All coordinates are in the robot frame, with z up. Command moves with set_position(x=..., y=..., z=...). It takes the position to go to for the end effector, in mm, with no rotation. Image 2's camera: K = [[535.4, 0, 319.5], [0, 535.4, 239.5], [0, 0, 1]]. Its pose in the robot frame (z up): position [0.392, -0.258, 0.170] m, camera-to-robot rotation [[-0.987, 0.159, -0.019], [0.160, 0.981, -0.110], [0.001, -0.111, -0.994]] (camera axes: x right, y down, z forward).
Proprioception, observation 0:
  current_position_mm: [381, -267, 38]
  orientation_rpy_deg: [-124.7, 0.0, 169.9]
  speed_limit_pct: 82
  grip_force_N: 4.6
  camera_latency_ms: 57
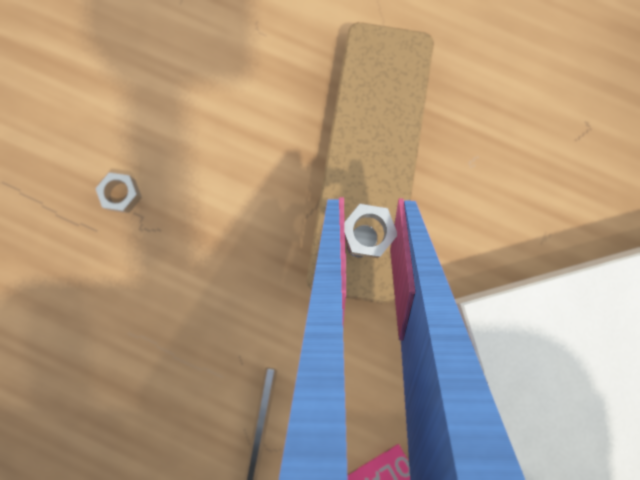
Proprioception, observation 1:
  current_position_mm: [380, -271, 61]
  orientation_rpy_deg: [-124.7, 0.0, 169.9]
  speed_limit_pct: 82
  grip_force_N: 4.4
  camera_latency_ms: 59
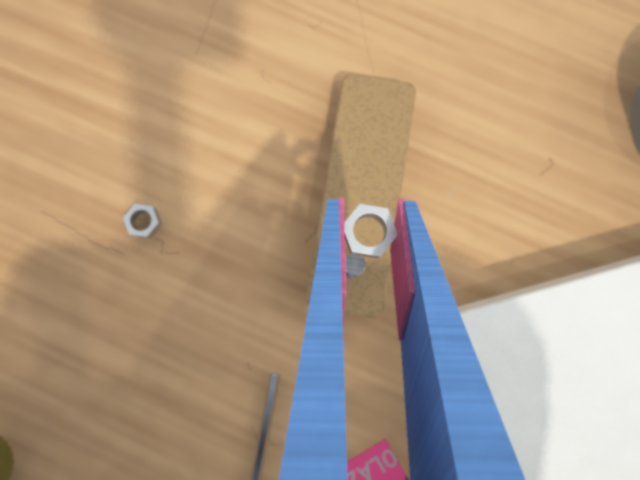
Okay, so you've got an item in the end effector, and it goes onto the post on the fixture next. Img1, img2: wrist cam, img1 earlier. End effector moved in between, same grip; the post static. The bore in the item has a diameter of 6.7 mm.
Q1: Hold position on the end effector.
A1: set_position(x=380, y=-271, z=61)
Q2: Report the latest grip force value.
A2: 4.4 N
